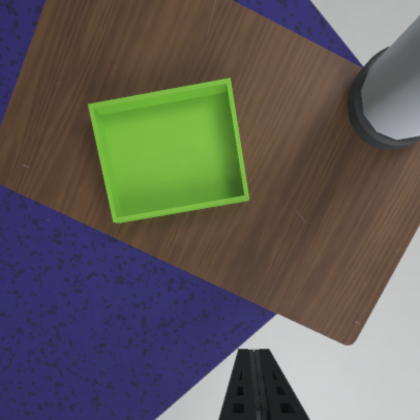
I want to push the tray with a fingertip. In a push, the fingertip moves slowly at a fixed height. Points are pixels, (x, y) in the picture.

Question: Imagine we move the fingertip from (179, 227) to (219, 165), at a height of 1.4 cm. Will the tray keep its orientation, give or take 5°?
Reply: No
